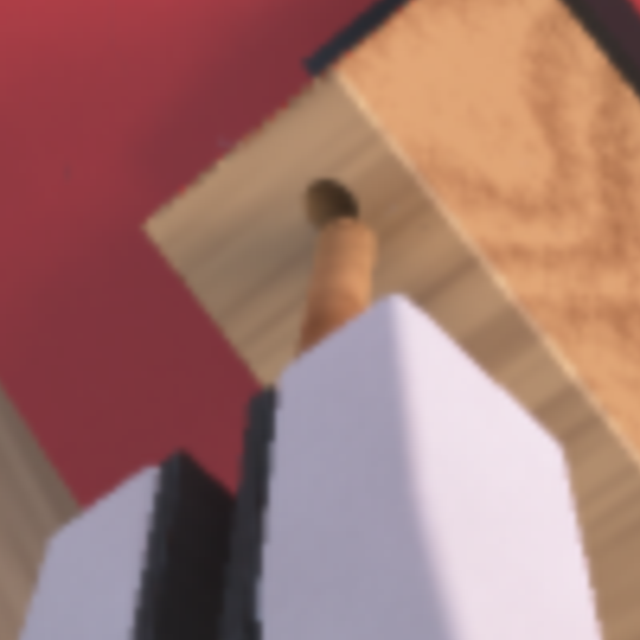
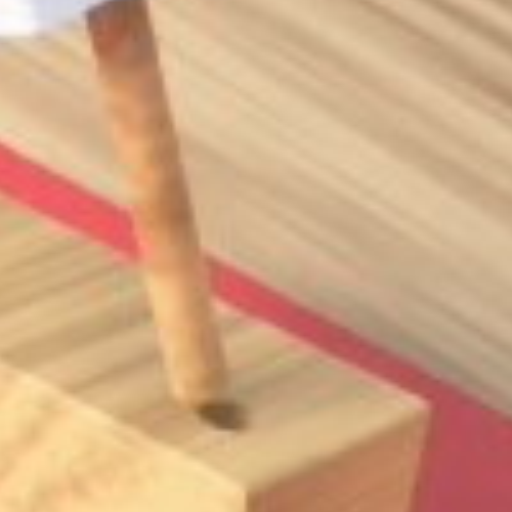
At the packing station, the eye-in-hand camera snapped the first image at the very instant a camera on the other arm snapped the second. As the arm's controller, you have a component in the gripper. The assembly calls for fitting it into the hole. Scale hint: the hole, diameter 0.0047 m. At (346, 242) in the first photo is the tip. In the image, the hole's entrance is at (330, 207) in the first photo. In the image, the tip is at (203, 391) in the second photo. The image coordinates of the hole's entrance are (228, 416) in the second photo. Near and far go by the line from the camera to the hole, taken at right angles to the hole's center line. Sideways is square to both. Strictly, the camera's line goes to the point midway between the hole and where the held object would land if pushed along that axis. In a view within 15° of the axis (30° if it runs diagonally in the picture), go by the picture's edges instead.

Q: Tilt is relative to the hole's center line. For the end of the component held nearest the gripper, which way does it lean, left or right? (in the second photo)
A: left

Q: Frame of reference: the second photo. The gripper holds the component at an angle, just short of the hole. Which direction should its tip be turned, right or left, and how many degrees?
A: Left, 19.9 degrees

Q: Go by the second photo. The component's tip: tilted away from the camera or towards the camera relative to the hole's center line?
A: away

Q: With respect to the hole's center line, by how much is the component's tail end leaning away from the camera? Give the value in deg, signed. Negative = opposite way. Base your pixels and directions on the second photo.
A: -3.5

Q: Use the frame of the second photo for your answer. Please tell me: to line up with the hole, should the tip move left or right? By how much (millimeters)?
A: 2 mm right

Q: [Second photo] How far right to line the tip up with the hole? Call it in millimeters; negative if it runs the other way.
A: +2
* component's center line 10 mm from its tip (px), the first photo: (335, 310)
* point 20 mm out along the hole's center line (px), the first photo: (207, 329)
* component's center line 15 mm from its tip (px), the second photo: (162, 211)
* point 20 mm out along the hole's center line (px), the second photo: (272, 168)
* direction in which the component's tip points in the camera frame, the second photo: [0.17, 0.82, 0.55]
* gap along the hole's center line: 1 mm
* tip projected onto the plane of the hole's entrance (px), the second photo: (201, 400)
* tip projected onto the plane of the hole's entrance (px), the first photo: (351, 238)
